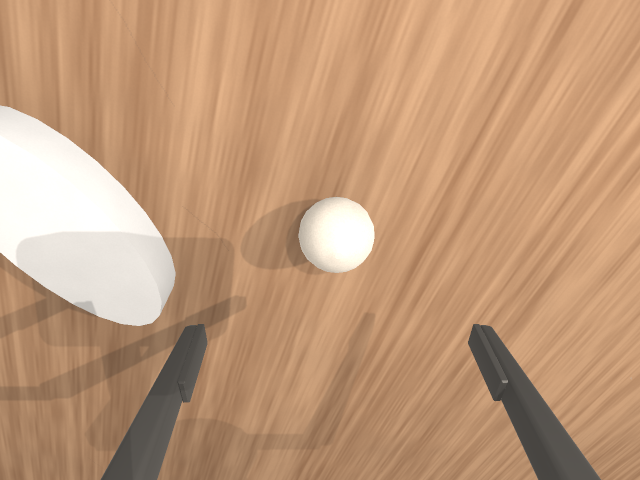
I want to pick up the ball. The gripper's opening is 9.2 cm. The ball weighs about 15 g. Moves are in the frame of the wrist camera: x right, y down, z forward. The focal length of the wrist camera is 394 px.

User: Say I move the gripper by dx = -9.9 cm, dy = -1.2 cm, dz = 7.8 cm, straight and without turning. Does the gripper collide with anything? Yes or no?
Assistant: Yes
